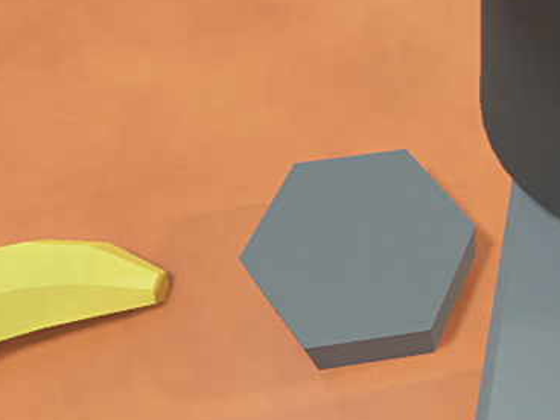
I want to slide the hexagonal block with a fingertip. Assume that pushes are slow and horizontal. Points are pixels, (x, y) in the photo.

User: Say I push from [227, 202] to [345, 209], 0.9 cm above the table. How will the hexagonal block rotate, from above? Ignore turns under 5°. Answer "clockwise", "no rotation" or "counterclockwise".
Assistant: clockwise
